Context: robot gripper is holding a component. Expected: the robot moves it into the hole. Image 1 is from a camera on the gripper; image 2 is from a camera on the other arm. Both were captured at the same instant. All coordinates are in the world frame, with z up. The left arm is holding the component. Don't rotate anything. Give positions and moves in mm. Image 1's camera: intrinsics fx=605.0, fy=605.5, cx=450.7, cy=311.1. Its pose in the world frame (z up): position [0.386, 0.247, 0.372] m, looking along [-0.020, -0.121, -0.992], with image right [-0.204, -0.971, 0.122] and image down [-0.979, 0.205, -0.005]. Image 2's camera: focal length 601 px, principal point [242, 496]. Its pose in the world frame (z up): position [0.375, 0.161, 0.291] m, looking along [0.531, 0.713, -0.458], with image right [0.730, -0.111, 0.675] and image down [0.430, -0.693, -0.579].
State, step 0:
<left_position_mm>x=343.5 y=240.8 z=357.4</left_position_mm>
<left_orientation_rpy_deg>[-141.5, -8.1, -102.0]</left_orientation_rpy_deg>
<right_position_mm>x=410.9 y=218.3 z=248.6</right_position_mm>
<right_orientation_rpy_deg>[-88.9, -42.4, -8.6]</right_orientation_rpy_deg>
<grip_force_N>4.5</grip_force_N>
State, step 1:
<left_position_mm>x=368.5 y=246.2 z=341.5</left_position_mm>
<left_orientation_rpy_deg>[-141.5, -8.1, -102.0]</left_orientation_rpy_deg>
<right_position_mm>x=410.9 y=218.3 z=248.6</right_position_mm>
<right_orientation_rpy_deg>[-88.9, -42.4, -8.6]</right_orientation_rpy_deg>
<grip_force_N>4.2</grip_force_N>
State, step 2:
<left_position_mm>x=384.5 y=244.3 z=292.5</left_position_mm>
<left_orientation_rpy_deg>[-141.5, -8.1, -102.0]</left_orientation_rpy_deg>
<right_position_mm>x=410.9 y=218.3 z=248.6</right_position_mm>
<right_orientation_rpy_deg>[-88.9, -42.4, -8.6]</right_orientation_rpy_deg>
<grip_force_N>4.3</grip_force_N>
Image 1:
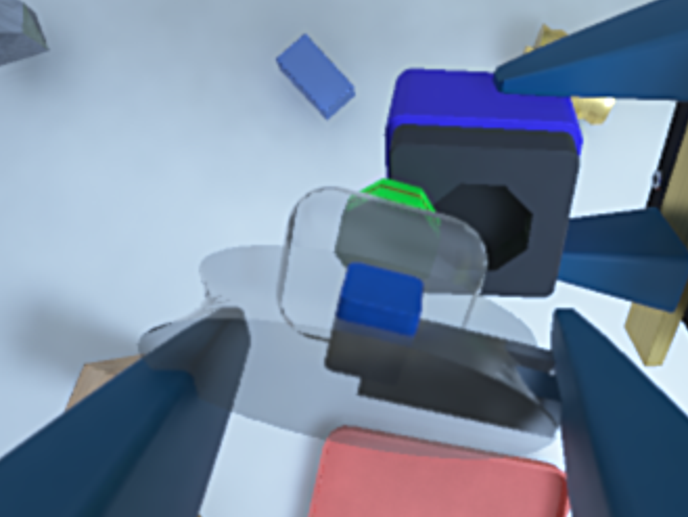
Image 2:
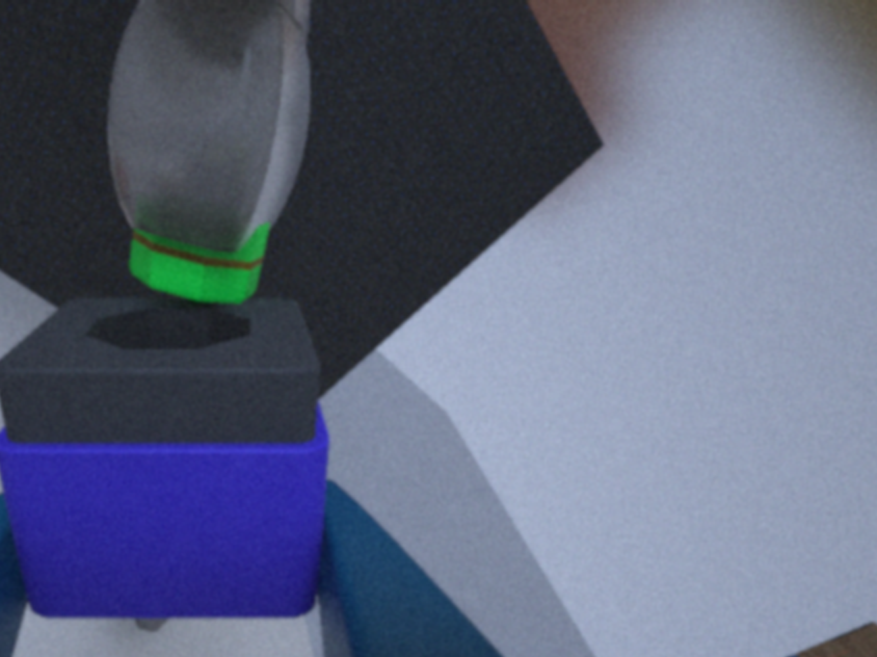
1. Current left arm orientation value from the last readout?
[-141.5, -8.1, -102.0]

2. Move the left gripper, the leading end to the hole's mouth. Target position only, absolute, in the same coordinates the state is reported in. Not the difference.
x=380.7 y=228.9 z=291.8
